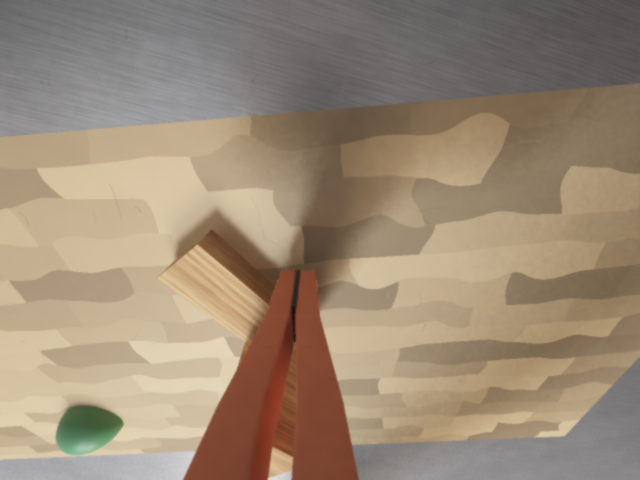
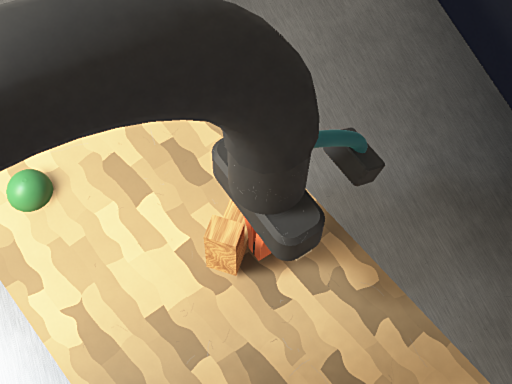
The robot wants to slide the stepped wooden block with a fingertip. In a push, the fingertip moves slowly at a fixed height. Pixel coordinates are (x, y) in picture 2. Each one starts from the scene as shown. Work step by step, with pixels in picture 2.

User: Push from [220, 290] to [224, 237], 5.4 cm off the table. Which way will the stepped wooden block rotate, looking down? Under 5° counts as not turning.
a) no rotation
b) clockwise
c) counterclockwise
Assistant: Center of mass: [230, 237]
Looking along the push, its line passes 0.4 cm left of the center of mass.
That leaves almost no lever to turn it.
Answer: a

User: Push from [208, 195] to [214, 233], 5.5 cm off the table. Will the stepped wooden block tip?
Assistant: Center of mass: [230, 237]
The push is 5.5 cm up, and the edge of the base is 3.0 cm past the center of mass.
Tipping takes table friction over about 0.5, and most tables have less.
Answer: No.

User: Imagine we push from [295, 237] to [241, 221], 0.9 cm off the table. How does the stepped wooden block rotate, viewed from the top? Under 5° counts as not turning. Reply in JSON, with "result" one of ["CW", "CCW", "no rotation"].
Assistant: Center of mass: [230, 237]
Looking along the push, its line passes 2.7 cm right of the center of mass.
Pushing on the right turns it counterclockwise.
Answer: {"result": "CCW"}
